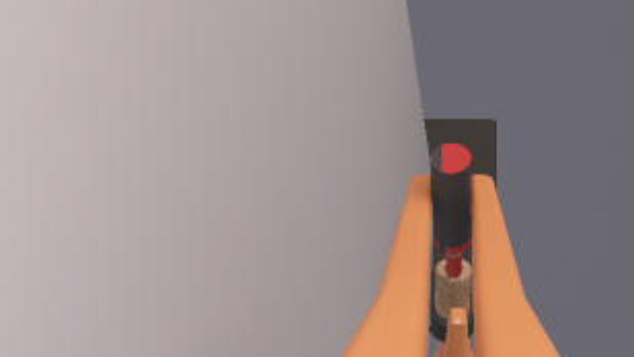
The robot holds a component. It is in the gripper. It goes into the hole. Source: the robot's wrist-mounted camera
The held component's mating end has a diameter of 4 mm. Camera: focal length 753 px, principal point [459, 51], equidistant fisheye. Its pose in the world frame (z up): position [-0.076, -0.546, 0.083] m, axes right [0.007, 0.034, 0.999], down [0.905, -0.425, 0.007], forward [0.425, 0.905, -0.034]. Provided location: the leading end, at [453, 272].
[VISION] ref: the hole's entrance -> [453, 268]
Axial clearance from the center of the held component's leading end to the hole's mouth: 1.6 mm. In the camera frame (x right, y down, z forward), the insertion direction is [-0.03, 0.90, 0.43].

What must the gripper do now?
Swing the component's tail end 2 degrees right and 13 degrees away from the camera, pivoting on its leading end. Shift the component 3 mm away from the camera. Then guide it straight in.
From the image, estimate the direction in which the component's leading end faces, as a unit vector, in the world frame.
[0.97, 0.22, 0.00]
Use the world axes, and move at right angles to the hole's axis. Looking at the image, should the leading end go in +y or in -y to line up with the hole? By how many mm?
+y, 3 mm
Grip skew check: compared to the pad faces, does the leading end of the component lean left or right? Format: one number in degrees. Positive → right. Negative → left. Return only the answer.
1
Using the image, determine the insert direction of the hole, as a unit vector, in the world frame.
[1.00, 0.00, -0.04]
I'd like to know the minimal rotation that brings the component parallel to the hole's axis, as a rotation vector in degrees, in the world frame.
[-1, 2, -13]
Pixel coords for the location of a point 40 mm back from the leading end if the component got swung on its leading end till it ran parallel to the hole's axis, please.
[458, 141]
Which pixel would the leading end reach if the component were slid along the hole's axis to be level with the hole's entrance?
[453, 276]
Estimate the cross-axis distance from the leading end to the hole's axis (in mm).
3 mm
